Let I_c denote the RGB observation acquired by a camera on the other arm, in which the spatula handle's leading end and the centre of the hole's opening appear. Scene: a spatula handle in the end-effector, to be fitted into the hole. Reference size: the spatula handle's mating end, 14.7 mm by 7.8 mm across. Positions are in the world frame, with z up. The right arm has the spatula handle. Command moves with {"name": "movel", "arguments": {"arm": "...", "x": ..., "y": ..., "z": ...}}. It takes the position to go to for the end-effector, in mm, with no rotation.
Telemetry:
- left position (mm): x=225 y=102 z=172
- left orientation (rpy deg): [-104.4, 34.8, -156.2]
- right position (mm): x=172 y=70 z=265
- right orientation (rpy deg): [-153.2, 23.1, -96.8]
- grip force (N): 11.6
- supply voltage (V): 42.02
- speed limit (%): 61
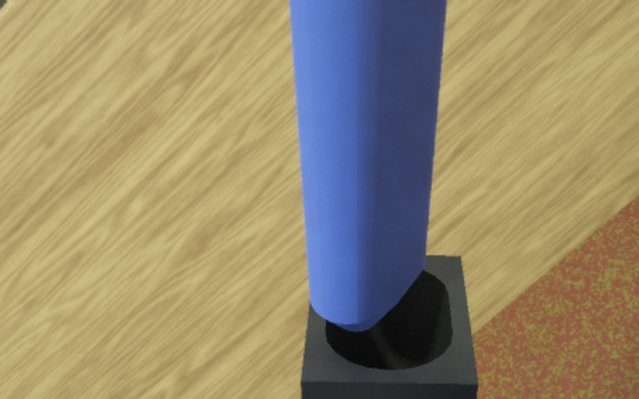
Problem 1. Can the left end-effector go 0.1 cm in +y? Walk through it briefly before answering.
Now at x=225 y=102 z=172
Move by x=0 y=1 z=0
x: 225 + 0 = 225
y: 102 + 1 = 103
z: 172 + 0 = 172
Answer: {"name": "movel", "arguments": {"arm": "left", "x": 225, "y": 103, "z": 172}}

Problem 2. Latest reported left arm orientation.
[-104.4, 34.8, -156.2]
